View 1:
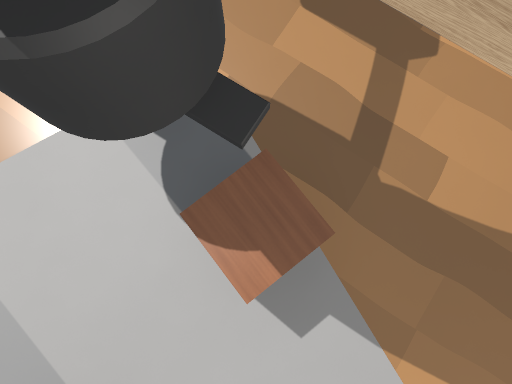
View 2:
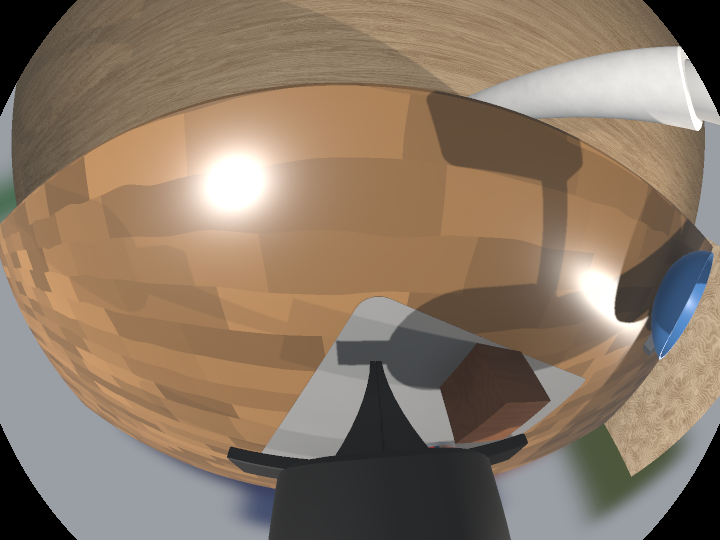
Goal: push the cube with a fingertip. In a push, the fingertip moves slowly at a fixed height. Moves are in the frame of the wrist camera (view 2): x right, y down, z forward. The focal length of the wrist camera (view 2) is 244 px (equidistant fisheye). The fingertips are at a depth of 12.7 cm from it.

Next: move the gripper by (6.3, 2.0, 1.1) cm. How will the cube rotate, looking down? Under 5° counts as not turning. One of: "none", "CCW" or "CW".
none
